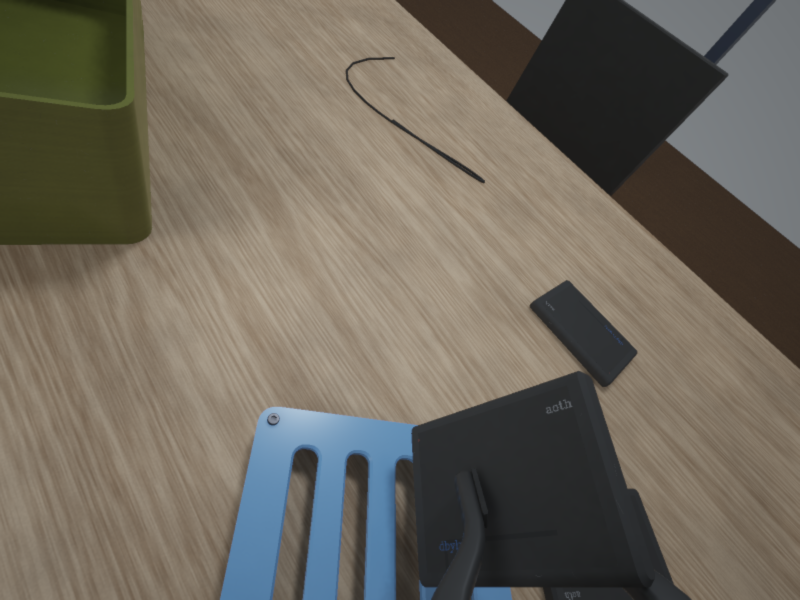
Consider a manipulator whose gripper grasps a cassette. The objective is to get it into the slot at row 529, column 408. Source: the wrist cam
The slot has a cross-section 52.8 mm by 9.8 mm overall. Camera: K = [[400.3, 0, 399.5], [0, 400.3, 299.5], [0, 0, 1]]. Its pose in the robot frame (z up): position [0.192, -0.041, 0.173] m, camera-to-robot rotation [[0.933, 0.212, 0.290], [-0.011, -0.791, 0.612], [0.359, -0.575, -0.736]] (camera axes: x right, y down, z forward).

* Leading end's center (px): (419, 499)
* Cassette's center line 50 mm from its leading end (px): (546, 476)
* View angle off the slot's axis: 24 deg
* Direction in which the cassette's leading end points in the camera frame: [-0.68, 0.43, 0.59]
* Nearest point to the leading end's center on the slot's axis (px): (426, 522)
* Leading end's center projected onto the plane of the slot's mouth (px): (402, 508)
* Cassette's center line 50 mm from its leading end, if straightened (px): (494, 460)
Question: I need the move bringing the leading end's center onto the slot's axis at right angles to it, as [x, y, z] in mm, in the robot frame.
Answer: [2.3, -7.0, 0.0]
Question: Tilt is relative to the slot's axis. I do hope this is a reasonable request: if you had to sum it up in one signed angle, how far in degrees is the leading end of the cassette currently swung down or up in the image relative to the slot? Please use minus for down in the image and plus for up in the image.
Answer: +10°
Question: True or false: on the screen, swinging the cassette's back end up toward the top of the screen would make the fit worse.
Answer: False
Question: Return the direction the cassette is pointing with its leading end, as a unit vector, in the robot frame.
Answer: [-0.37, 0.03, -0.93]
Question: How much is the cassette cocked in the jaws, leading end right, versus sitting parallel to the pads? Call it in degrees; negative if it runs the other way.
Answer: -43
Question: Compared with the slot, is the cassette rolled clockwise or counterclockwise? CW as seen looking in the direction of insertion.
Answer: Counterclockwise
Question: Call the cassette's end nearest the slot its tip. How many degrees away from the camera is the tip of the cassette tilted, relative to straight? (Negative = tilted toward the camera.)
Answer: -20°
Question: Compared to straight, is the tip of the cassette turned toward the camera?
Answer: Yes
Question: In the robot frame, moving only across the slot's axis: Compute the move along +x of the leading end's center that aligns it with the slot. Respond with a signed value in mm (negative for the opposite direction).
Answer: 2
